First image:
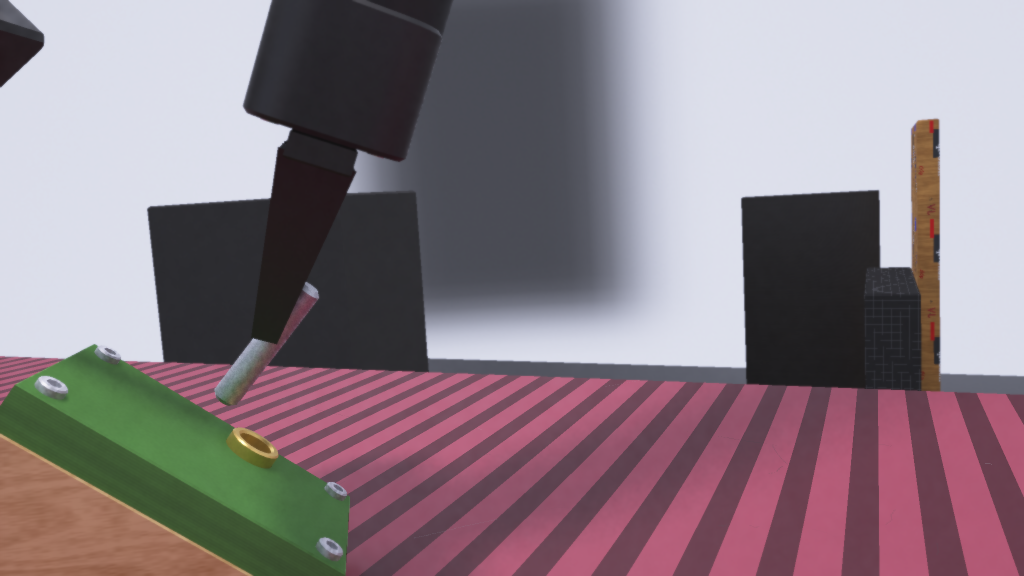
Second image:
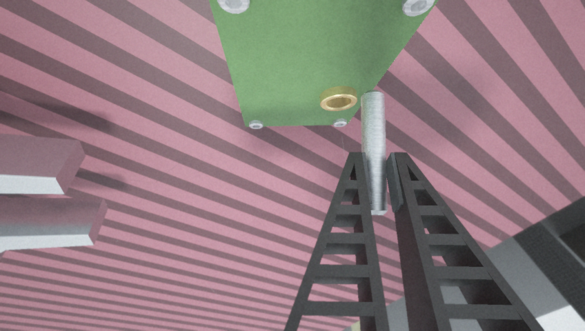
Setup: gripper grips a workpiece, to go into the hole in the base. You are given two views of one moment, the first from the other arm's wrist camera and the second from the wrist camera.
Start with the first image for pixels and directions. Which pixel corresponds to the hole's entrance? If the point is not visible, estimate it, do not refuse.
(256, 441)
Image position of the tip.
(223, 400)
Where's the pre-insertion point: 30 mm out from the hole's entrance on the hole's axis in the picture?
(319, 350)
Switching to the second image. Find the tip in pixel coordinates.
(372, 92)
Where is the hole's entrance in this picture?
(338, 103)
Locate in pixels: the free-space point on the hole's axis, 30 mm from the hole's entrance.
(345, 181)
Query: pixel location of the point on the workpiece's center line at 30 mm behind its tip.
(374, 182)
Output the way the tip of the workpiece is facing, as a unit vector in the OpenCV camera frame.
[0.03, -0.99, 0.16]
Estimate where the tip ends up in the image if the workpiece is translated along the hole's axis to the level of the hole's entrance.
(371, 85)
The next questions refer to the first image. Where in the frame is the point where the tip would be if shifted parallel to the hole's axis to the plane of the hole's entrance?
(218, 408)
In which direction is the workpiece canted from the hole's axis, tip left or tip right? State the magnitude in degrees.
left, 2.9 deg
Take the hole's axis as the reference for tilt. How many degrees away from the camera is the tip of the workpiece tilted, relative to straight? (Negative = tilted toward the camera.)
4.2°
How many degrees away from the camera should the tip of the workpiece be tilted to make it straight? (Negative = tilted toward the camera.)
-4.2°
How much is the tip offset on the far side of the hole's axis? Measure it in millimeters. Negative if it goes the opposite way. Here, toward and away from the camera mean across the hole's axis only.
7.6
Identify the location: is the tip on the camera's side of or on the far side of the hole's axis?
far side
